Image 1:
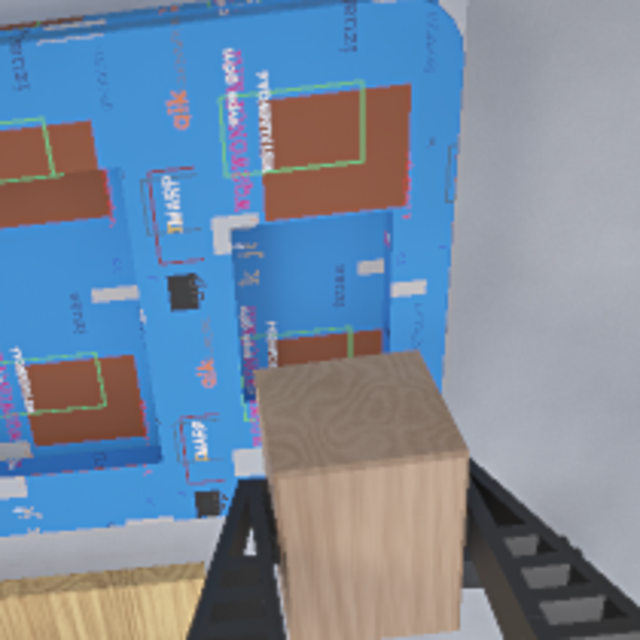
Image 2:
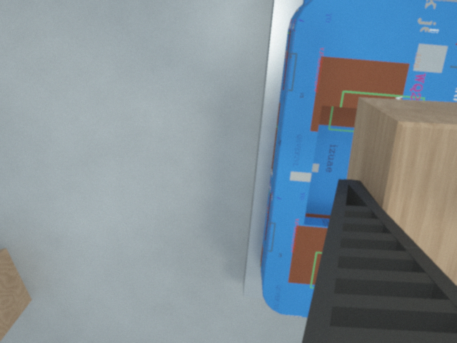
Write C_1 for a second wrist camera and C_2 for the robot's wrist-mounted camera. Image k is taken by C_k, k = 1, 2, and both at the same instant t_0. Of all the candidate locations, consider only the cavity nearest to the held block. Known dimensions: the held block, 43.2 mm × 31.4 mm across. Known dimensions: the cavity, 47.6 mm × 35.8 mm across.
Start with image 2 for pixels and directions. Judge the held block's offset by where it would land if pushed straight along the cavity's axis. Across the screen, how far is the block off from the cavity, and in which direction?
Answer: 1.6 mm to the right

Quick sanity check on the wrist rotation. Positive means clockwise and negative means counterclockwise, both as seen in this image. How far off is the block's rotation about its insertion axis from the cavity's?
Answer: -2°

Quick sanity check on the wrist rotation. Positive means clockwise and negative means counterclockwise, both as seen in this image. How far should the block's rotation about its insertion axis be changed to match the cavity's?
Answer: 2°

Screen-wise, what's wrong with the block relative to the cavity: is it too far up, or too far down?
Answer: It's too far up on the screen.

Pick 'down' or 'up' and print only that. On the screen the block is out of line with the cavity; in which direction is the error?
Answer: up

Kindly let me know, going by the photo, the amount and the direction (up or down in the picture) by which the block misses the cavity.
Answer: Up, 11.5 mm
